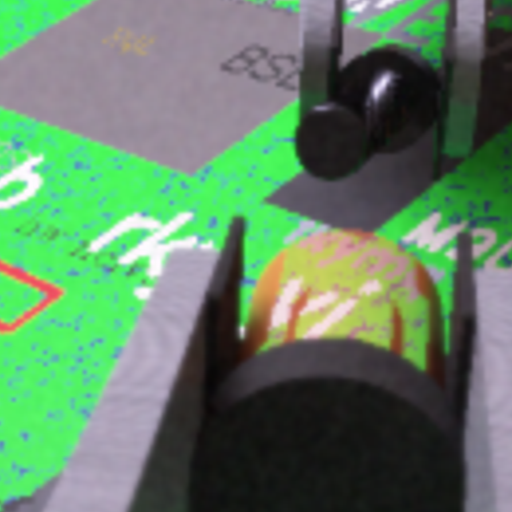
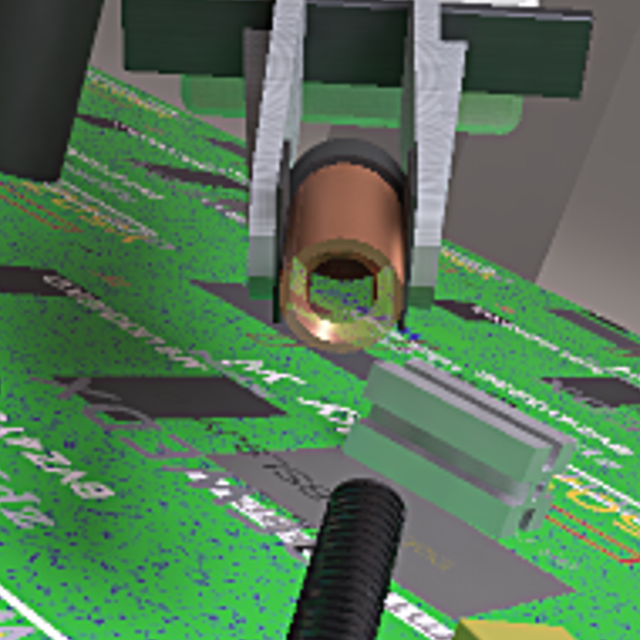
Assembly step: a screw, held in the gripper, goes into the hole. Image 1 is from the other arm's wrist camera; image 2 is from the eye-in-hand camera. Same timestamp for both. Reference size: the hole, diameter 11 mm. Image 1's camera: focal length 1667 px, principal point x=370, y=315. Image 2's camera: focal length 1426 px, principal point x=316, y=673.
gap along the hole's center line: 55.2 mm
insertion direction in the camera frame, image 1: [-0.03, 0.39, -0.92]
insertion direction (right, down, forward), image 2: [0.04, -0.66, 0.75]
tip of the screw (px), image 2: x=367, y=507
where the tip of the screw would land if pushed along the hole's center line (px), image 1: x=298, y=316
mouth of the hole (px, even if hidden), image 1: x=346, y=321
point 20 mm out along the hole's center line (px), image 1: x=354, y=246
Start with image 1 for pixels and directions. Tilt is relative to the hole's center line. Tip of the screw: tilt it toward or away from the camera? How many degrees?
Away, 7°
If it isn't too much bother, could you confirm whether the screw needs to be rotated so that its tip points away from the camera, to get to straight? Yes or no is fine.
Yes
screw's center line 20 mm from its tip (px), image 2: x=335, y=623
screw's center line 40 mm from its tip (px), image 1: x=384, y=100
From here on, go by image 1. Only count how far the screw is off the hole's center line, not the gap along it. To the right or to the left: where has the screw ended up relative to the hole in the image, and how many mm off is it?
To the left, 4.6 mm
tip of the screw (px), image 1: x=329, y=143
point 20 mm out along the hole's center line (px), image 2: x=337, y=362
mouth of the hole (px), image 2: x=341, y=297
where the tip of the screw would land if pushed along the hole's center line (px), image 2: x=371, y=298
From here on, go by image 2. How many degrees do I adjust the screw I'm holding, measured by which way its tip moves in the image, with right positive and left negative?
-10°
